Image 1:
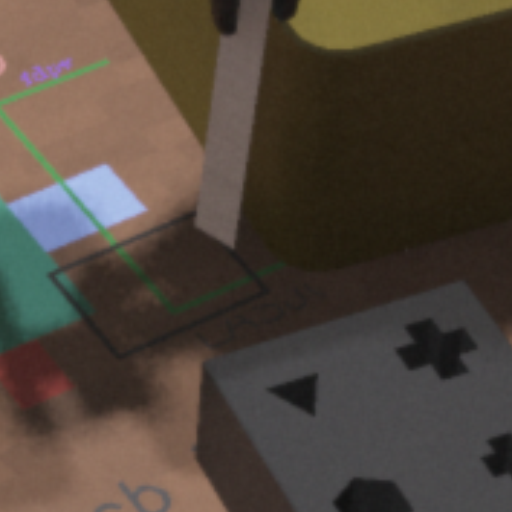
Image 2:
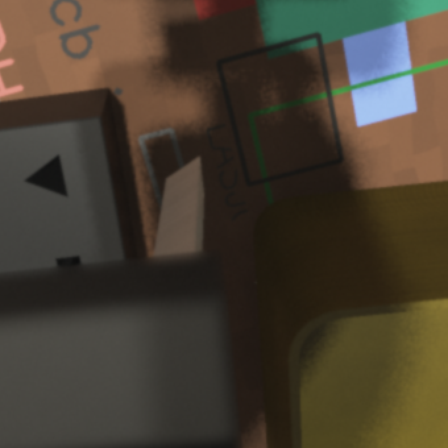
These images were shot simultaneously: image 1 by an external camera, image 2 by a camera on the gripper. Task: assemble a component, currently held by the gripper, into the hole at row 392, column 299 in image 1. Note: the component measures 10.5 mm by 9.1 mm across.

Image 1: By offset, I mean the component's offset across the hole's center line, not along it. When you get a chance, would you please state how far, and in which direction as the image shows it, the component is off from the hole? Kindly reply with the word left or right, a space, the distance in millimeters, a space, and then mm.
left 20 mm
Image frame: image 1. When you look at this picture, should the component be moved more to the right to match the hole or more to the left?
right
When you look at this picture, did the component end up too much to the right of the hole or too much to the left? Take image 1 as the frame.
left
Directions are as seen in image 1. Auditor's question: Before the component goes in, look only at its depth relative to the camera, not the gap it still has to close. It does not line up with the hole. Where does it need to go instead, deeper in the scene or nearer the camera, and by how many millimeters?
Nearer the camera, 33 mm
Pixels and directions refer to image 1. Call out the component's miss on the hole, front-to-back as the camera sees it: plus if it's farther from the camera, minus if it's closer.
+33 mm
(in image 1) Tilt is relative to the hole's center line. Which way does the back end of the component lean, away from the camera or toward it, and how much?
Toward the camera, 3.4 degrees.
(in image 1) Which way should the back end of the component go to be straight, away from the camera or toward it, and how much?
Away from the camera, 3.4 degrees.
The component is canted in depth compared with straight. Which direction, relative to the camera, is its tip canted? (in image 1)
Away from the camera
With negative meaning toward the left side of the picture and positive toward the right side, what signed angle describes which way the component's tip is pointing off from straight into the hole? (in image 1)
-2.8°
